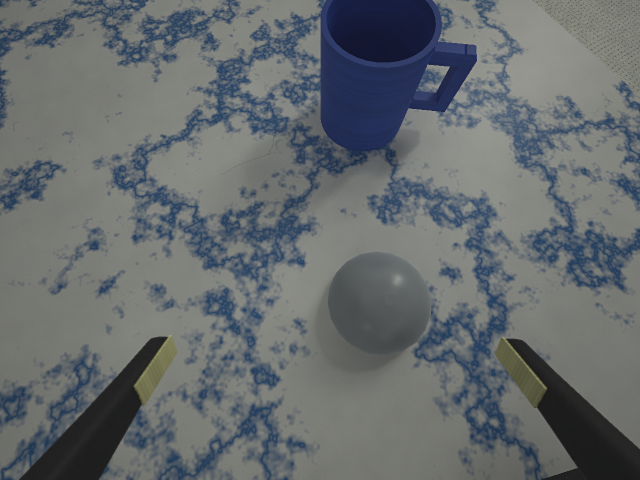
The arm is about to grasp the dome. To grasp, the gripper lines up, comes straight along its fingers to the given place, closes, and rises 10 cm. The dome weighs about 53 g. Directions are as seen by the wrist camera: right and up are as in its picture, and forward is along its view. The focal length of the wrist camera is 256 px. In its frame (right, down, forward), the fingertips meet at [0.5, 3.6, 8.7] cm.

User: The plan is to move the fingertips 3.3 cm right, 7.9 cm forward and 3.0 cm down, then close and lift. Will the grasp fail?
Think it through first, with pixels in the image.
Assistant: Open fingertips: [294, 339] and [463, 340]
Their height above the table: 0.8 cm
Way in: clear.
The fingers overlap it by 1.1 cm from their tips.
They meet a corner or a slope.
That's too steep for friction to hold.
Answer: Yes
